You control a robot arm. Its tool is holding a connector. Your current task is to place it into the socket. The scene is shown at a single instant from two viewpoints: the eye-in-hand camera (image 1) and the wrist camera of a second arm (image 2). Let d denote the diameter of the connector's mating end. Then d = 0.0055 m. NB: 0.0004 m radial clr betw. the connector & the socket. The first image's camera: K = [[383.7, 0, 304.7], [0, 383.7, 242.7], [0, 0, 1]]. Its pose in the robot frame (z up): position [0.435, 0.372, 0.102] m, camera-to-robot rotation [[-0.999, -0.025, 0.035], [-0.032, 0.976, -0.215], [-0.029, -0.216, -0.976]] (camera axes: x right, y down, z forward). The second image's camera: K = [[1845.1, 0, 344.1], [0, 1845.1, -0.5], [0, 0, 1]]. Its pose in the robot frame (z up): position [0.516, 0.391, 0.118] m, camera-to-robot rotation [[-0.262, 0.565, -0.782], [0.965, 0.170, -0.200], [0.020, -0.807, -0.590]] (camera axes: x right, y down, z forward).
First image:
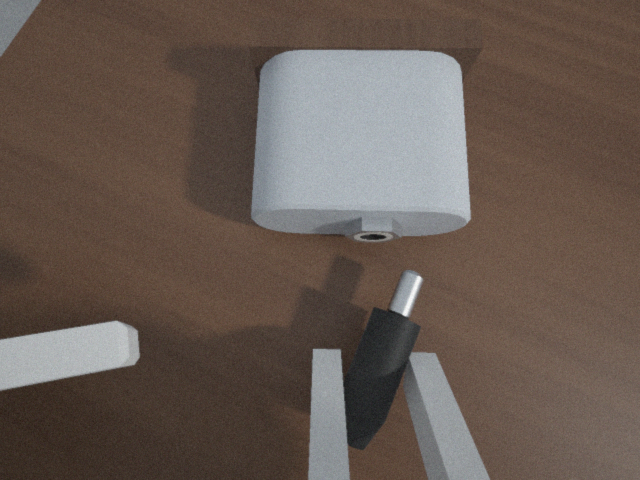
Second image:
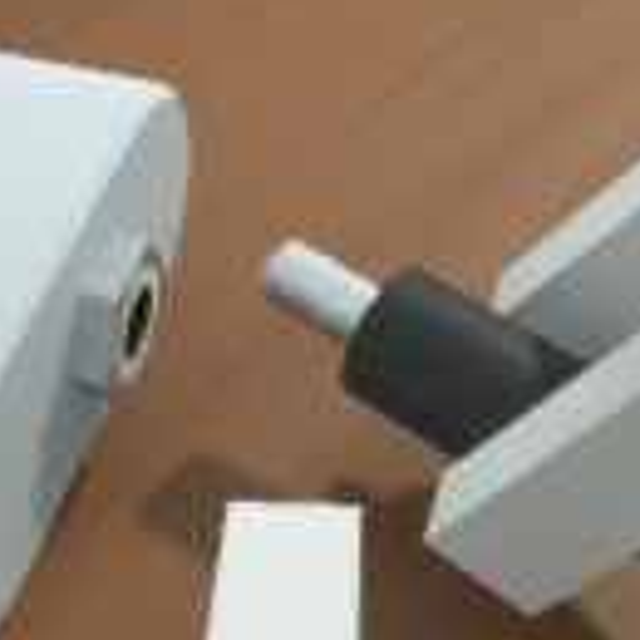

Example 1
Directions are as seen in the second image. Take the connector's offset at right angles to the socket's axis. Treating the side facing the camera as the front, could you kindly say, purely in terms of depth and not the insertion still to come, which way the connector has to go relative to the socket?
Toward the front

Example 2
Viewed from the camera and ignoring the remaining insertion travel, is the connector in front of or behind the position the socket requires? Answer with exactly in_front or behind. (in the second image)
behind

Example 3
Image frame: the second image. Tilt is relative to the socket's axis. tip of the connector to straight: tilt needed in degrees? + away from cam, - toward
-14°

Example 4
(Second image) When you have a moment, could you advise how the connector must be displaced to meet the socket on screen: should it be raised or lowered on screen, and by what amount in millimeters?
Lowered, 6.7 mm

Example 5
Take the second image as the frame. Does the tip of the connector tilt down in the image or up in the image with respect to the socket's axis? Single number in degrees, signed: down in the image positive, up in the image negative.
-17

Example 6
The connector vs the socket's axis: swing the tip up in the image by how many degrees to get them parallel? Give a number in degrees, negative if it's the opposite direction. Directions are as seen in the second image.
-17
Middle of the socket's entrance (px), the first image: (373, 237)
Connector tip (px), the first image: (414, 273)
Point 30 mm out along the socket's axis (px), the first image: (373, 369)
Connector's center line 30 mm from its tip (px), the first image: (365, 397)
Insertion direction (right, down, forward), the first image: [0.03, -0.98, 0.22]
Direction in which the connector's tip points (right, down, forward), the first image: [0.40, -0.90, 0.15]
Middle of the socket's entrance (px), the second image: (137, 323)
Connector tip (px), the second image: (275, 265)
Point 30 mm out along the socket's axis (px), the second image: (516, 406)
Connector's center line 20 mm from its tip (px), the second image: (479, 386)
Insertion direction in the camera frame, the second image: [-0.96, -0.17, 0.20]
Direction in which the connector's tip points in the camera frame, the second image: [-0.80, -0.40, 0.46]
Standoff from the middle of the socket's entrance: 8.3 mm
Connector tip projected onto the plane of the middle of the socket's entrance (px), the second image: (178, 245)
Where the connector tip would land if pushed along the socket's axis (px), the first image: (413, 238)
